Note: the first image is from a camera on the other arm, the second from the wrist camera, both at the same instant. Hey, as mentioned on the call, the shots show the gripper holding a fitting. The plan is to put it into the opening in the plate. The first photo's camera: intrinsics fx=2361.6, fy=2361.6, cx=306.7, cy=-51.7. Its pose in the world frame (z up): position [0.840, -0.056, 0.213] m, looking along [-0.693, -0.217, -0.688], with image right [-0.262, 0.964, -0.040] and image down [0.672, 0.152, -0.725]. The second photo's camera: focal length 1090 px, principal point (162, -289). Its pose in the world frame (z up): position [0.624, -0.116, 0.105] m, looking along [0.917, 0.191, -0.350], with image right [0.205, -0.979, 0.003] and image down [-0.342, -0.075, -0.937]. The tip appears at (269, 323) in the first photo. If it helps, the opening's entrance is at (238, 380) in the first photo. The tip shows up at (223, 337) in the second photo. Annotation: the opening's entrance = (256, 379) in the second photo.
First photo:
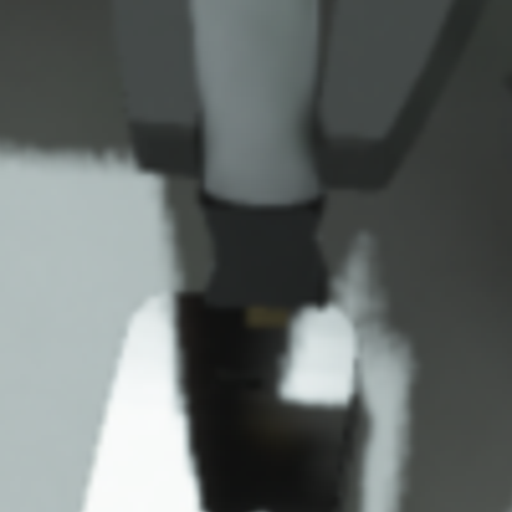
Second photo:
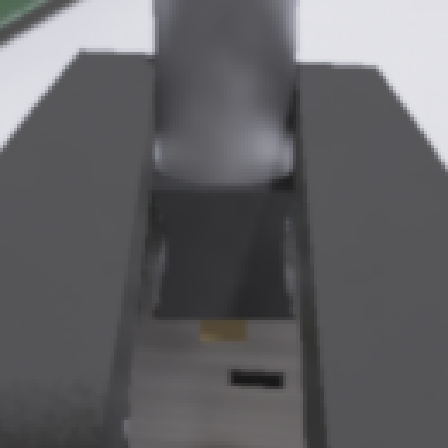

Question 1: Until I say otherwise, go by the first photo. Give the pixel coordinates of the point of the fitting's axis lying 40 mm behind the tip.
(256, 46)

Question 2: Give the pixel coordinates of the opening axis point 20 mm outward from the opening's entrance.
(226, 260)

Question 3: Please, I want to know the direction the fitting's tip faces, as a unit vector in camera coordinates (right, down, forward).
[0.02, 0.75, 0.67]

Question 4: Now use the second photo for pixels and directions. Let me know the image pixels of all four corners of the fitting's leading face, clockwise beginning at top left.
(199, 333), (246, 334), (246, 341), (200, 340)

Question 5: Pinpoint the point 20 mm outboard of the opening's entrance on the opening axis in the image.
(264, 217)

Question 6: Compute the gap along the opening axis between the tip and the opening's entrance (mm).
7.6 mm

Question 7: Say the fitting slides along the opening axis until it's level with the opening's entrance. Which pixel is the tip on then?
(221, 397)

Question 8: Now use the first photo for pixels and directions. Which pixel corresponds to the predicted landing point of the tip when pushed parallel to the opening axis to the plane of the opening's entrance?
(272, 367)

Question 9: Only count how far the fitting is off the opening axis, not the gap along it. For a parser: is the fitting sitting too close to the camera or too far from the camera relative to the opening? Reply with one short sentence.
It is too far from the camera.

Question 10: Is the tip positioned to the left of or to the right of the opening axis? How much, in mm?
Right, 3.7 mm

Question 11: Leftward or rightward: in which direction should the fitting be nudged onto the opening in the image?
Leftward

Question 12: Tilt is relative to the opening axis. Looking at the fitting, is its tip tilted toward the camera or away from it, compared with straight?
toward

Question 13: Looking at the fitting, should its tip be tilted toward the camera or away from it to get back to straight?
away

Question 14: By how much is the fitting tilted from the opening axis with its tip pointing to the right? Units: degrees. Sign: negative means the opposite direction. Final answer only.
-1
